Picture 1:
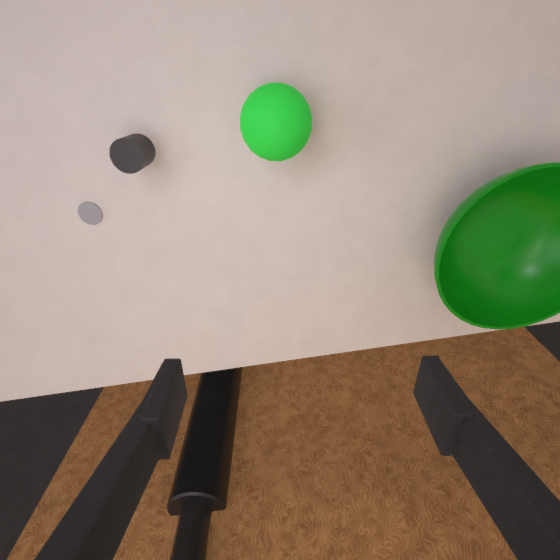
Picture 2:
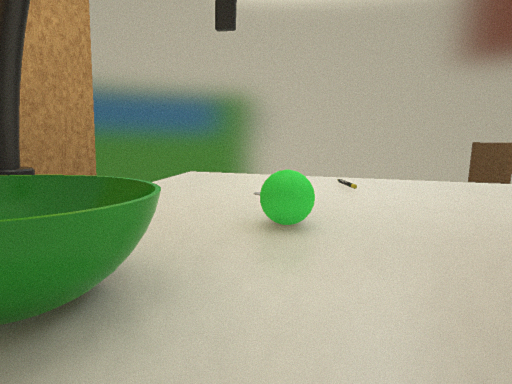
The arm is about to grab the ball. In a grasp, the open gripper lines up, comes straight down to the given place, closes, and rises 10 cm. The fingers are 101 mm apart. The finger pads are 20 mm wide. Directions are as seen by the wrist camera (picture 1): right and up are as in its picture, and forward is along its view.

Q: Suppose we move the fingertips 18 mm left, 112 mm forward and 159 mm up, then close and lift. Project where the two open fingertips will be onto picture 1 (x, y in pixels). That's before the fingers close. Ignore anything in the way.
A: (201, 125) and (334, 124)

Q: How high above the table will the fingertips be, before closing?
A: 24 mm

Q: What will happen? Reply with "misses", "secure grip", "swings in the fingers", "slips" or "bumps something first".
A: secure grip
